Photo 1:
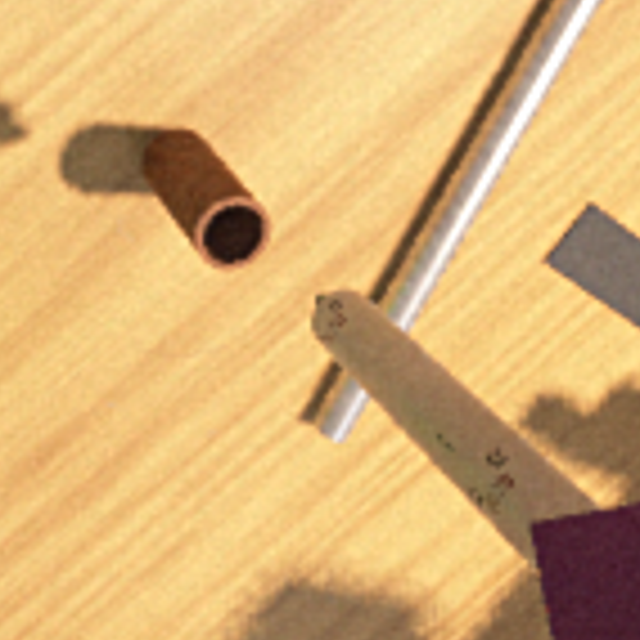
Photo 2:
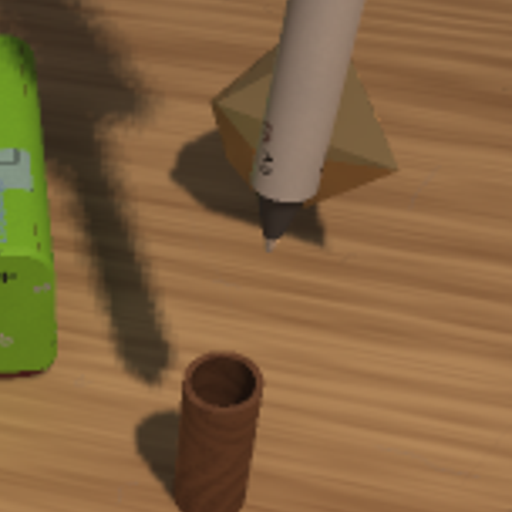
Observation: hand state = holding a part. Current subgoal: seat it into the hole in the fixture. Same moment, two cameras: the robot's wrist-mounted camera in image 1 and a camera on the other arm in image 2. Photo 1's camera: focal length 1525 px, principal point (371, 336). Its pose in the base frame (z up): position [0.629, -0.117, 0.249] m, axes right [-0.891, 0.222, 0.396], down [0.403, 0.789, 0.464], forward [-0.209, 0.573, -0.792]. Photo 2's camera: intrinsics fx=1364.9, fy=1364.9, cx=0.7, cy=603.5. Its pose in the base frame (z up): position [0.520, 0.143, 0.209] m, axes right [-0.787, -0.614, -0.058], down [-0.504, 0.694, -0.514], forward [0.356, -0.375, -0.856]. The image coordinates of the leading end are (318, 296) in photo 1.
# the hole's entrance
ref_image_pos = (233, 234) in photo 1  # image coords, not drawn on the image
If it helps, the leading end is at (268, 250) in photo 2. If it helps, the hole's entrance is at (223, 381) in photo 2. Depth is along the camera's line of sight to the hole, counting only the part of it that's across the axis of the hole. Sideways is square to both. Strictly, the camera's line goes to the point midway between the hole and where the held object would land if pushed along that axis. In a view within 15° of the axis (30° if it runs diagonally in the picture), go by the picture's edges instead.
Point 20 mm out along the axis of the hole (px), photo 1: (275, 286)
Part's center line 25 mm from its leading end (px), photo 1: (374, 351)
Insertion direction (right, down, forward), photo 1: [-0.40, -0.46, 0.79]
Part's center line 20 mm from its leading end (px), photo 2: (296, 127)
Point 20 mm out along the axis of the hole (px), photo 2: (233, 296)
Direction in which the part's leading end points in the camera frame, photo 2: [-0.04, 0.64, 0.77]
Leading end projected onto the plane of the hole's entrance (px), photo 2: (248, 384)
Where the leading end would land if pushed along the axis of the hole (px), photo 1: (251, 216)

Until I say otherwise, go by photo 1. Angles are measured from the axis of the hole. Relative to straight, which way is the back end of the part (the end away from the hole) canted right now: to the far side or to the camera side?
Camera side

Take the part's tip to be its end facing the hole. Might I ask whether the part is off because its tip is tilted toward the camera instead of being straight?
No

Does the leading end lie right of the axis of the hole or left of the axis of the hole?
Right
